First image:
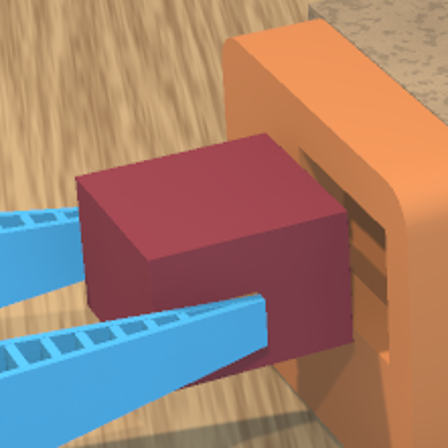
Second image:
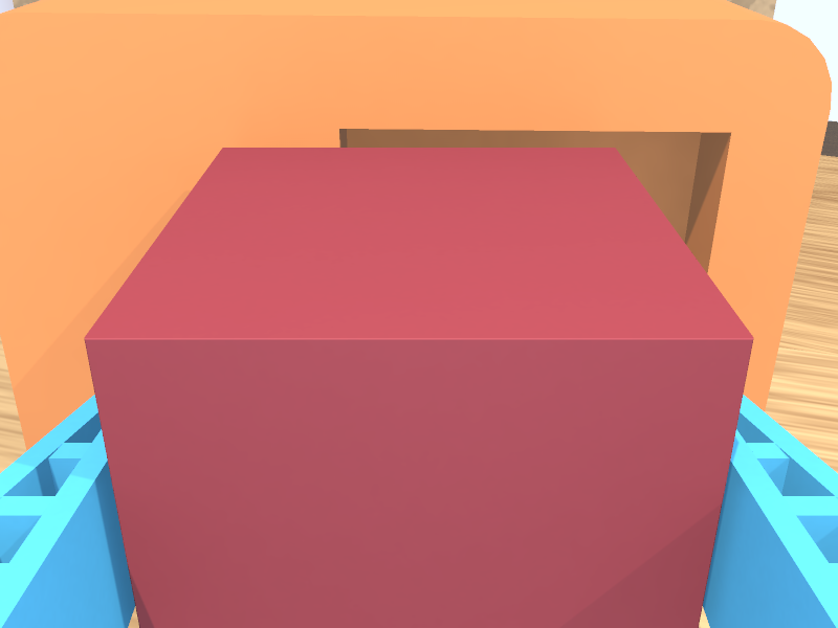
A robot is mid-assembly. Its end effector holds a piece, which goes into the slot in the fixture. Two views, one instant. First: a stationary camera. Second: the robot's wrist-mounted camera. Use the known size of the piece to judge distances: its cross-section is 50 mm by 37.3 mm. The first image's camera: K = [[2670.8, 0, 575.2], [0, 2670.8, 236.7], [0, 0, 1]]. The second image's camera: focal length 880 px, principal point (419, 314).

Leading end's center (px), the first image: (309, 235)
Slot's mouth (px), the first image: (343, 254)
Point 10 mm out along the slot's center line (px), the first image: (307, 263)
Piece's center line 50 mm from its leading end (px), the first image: (123, 282)
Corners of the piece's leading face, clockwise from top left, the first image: (266, 132), (347, 211), (353, 342), (273, 258)
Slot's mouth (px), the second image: (526, 265)
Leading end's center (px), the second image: (419, 281)
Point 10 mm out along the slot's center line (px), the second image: (534, 296)
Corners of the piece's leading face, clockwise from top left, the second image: (222, 147), (615, 147), (589, 397), (248, 397)
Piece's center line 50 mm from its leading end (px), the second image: (418, 520)
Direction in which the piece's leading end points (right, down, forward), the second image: [0.00, -0.44, 0.90]
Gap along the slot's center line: 2.8 mm
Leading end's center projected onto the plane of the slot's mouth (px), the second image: (419, 272)
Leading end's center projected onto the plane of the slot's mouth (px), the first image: (319, 233)
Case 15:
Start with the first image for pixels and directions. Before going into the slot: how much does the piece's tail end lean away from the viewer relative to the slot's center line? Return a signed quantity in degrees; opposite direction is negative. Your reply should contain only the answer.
0
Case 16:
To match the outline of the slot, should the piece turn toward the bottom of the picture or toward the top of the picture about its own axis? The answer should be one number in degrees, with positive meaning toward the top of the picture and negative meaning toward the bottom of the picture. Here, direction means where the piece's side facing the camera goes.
-1
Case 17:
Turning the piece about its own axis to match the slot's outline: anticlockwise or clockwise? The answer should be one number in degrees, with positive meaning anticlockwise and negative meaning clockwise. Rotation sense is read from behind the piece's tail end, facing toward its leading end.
-1
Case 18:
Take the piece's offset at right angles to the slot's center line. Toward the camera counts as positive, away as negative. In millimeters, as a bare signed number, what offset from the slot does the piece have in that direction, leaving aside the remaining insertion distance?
-13.4
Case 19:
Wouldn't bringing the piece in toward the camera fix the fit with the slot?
Yes
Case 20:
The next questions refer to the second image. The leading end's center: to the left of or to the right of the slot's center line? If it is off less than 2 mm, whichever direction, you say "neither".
Left
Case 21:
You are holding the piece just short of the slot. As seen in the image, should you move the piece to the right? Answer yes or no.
Yes
